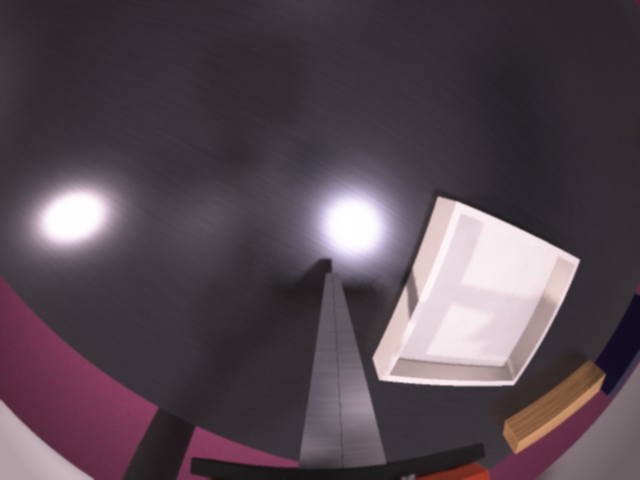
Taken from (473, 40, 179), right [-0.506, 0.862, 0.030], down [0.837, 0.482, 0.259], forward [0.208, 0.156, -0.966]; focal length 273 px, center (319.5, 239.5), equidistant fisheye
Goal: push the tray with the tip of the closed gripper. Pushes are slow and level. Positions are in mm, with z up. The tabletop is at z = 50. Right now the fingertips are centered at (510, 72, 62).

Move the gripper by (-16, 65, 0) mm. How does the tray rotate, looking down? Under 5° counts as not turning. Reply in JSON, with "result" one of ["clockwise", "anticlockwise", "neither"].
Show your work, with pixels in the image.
The push goes from (331, 275) to (448, 304).
In the image, it goes mostly right.
The center of mass is at (486, 308). Projected to the push's height, it's at (491, 312).
The push's line passes through the center of mass.
Pushing right, through the center of mass, slides it with almost no turn.
Answer: {"result": "neither"}

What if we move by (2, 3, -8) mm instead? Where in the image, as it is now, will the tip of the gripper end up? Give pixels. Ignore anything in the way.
(334, 275)

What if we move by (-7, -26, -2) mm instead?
(290, 234)
